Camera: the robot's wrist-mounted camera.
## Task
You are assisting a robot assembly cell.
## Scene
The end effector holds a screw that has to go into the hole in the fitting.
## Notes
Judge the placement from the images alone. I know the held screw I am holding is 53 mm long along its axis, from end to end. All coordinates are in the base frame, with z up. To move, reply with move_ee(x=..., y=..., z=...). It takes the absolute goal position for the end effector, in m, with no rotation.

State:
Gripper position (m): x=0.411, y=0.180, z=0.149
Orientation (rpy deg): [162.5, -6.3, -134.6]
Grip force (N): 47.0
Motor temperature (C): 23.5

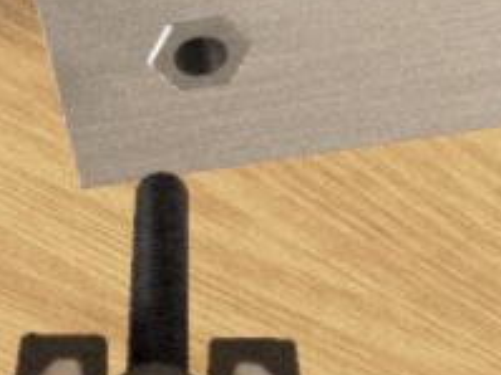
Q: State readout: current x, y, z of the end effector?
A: x=0.411, y=0.180, z=0.149

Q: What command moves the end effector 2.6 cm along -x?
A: move_ee(x=0.385, y=0.180, z=0.149)
